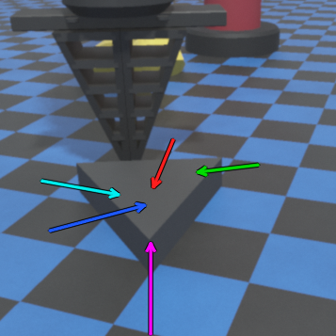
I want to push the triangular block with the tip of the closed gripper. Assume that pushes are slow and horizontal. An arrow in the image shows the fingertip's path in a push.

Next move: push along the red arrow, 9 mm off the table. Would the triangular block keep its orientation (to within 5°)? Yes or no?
Yes
